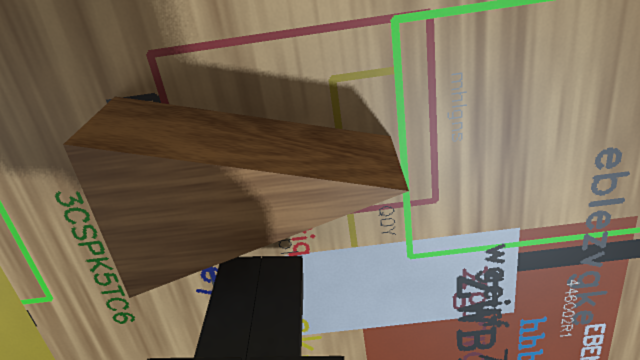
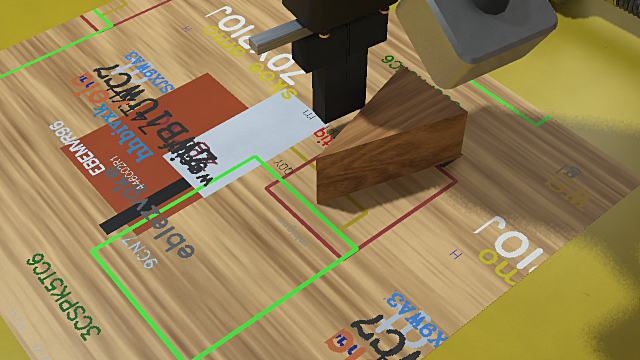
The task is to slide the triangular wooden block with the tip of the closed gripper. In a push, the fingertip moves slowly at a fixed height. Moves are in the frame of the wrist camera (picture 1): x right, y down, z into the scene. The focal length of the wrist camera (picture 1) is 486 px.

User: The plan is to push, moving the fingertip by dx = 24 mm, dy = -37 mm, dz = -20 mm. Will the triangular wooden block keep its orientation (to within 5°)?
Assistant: No.

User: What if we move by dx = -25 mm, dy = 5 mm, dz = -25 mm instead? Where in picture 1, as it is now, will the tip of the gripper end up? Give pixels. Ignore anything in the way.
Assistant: (162, 302)

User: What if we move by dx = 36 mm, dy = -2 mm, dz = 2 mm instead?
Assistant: (374, 260)

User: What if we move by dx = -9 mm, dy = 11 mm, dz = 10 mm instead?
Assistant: (242, 293)

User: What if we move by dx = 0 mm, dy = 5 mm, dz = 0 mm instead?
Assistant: (263, 282)
